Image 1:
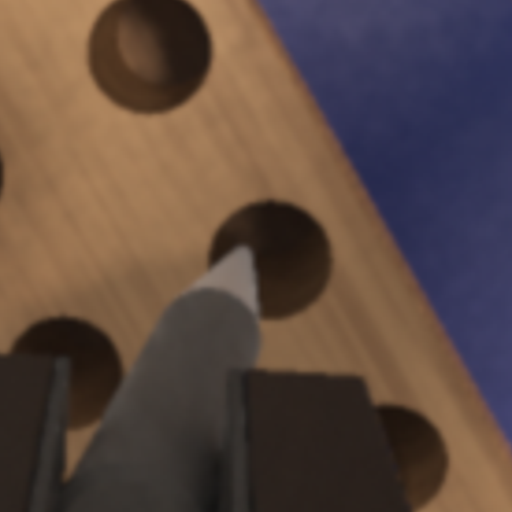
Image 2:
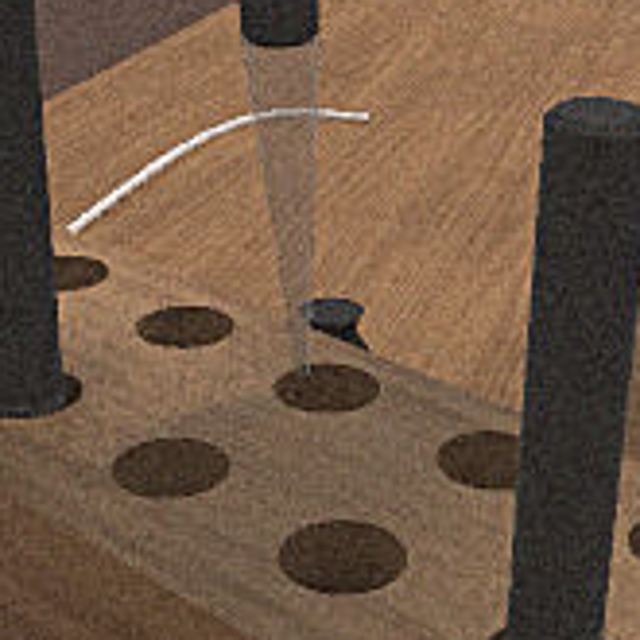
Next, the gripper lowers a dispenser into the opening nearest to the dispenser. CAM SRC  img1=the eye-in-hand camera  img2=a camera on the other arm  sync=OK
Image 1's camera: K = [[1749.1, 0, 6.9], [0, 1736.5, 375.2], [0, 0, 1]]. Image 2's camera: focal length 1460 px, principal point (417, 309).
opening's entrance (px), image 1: (270, 260)
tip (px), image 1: (242, 254)
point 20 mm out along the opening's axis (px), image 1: (270, 289)
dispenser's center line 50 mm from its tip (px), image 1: (210, 333)
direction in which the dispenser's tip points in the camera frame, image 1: [0.20, -0.23, 0.95]
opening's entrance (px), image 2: (327, 387)
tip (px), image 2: (302, 373)
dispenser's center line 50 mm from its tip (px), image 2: (282, 56)
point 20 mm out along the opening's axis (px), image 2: (328, 268)
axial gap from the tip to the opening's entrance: 0.24 cm
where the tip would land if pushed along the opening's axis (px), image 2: (302, 387)
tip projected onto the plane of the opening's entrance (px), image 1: (243, 251)

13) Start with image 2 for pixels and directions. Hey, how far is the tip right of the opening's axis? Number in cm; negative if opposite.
-0.38

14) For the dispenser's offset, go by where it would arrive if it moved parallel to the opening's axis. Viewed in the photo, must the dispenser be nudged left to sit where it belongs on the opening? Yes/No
No

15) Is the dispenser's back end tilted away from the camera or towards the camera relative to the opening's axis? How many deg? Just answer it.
towards, 1°

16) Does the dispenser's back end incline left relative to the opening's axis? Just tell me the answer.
yes

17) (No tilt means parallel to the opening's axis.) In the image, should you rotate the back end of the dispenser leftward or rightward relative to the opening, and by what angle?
Rightward, 3°
